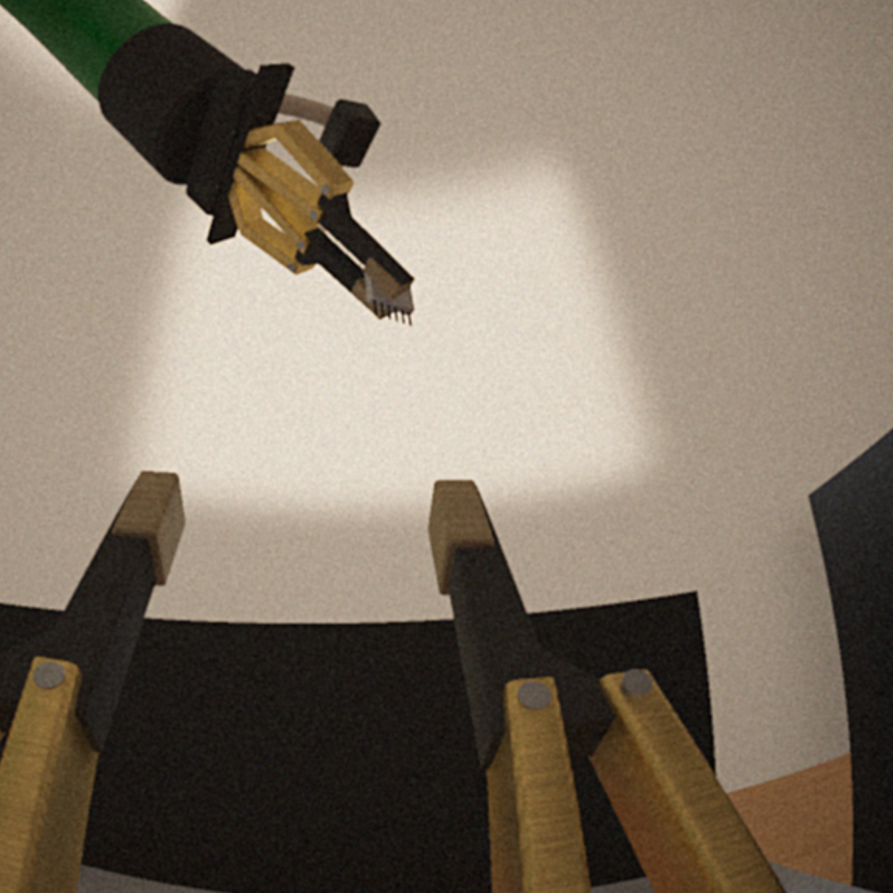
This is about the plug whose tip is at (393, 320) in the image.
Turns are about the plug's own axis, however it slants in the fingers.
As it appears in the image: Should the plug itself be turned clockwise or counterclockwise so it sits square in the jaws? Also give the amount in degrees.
Counterclockwise, 6°

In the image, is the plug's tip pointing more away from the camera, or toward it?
Toward

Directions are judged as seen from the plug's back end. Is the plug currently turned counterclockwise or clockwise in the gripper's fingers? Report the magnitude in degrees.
Counterclockwise, 6°
